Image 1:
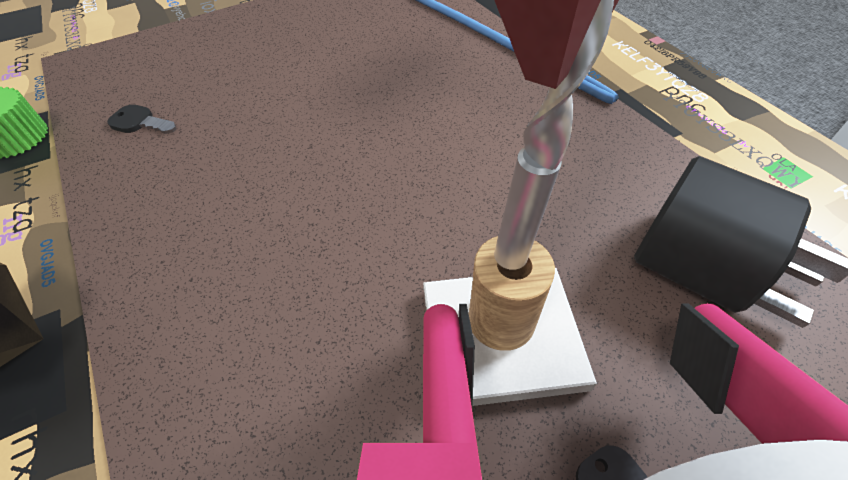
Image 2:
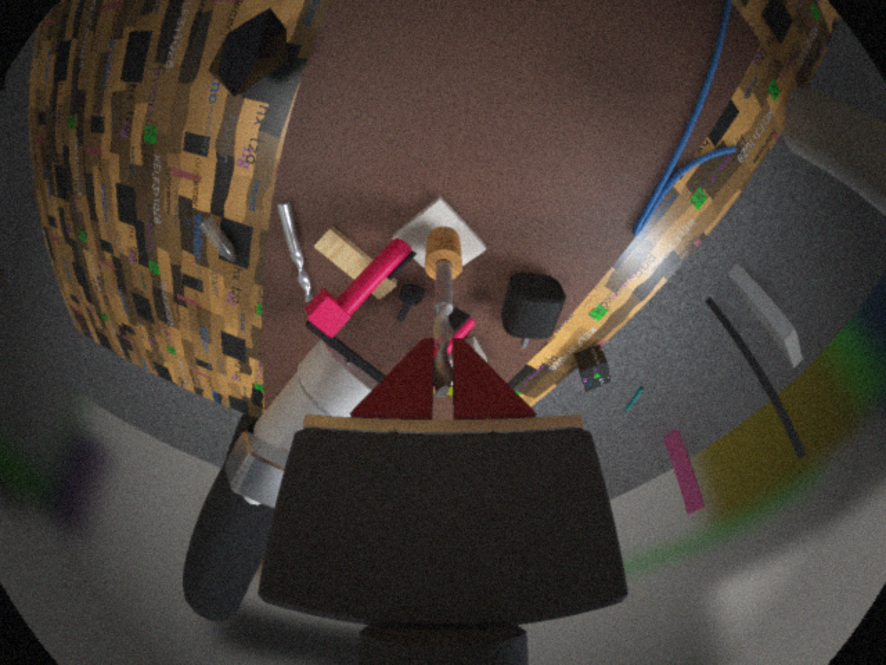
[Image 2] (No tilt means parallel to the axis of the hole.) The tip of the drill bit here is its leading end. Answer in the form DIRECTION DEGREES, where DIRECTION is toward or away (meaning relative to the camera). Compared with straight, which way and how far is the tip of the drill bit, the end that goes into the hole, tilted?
toward 3
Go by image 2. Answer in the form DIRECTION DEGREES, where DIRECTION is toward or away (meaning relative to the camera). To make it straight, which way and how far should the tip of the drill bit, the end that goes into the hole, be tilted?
away 3
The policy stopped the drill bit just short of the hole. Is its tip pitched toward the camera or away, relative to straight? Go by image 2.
Its tip is pitched toward the camera.
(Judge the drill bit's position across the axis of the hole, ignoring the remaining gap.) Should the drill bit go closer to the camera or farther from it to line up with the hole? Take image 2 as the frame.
Farther
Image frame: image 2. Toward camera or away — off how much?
2 mm toward the camera.
